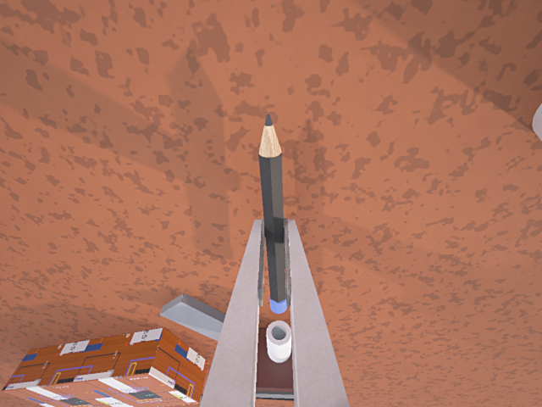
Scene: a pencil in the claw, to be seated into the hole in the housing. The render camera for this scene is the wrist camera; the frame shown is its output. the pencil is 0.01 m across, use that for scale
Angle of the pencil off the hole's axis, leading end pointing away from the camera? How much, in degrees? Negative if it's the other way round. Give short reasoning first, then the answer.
Leading end at [278, 306]
50 mm back along its center line: [275, 247]
If it were straight, that would be at [278, 251]
The difference has a component of 4.3 px further from the camera
At about 1.58 px/mm, that's 4.3 / 1.58 = 2.7 mm
Its tail end leans asin(2.7 / 50) = 3° that way, so its leading end points nearer to the camera
Answer: -3
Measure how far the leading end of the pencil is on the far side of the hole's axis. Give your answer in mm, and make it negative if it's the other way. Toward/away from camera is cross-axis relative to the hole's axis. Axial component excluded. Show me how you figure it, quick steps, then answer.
Leading end at [278, 306], hole at [279, 332]
Gap along the axis ≈ 36.3 mm
Pushed straight in, it lands at [279, 335]
Its miss has a component of 2.8 px nearer to the camera
Scale that way ≈ 1.46 px/mm
Offset = 2.8 / 1.46 = 1.9 mm
Answer: -1.9
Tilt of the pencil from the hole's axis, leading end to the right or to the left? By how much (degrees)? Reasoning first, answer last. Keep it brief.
Leading end at [278, 306]
50 mm back along its center line: [275, 247]
If it were straight, that would be at [278, 251]
The difference has a component of 2.6 px to the left
At about 2.06 px/mm, that's 2.6 / 2.06 = 1.3 mm
Its tail end leans asin(1.3 / 50) = 1° that way, so its leading end points to the right
Answer: 1° right
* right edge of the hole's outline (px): [286, 332]
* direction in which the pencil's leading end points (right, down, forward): [0.04, 0.80, 0.60]
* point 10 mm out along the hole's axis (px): [278, 325]
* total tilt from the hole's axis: 3°
